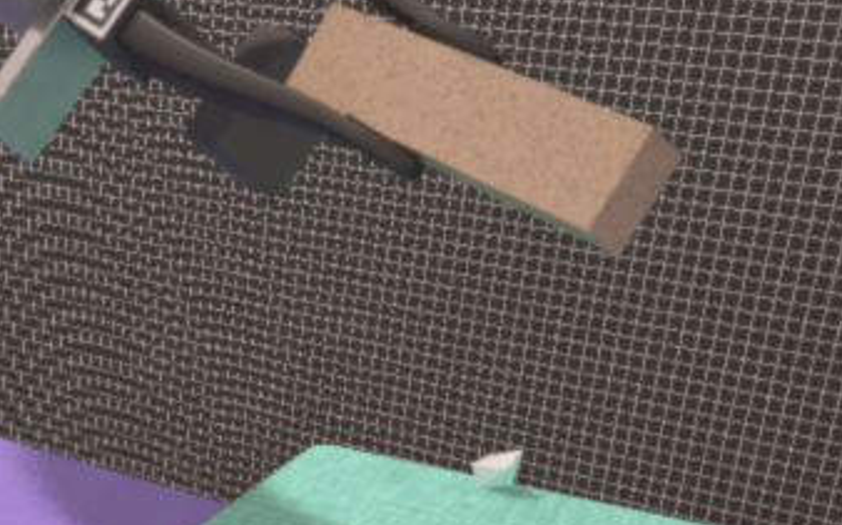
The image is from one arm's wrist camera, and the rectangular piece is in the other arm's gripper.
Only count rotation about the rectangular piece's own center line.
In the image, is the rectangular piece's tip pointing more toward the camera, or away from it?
toward
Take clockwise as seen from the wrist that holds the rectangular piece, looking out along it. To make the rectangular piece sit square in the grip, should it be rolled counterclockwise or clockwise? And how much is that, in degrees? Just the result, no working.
counterclockwise, 7°
